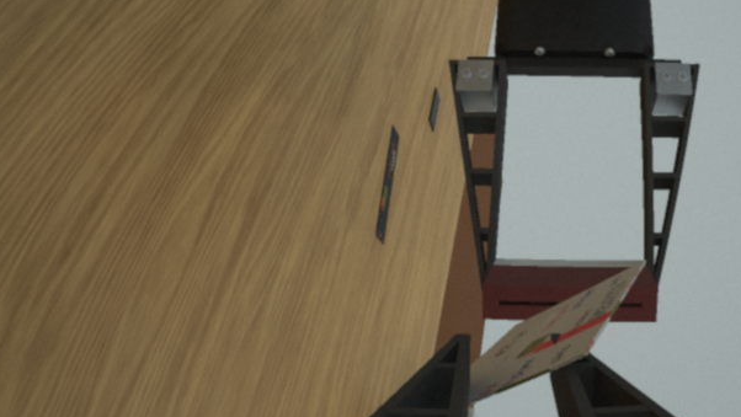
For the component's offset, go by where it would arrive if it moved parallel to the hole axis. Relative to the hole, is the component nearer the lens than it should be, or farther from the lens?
Nearer

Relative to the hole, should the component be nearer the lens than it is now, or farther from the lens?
Farther

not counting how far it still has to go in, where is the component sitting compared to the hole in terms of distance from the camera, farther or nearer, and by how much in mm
nearer, 8 mm

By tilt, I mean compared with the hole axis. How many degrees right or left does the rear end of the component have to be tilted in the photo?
15° right.

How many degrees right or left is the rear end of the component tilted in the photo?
15° left.

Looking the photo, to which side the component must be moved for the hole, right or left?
Left

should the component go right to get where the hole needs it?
no

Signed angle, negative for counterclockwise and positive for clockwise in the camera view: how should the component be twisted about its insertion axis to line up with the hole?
31°

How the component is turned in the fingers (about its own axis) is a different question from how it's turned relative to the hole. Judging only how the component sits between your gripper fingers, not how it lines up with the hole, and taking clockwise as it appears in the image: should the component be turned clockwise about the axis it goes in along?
Yes

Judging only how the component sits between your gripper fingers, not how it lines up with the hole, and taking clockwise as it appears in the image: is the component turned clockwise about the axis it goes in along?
No
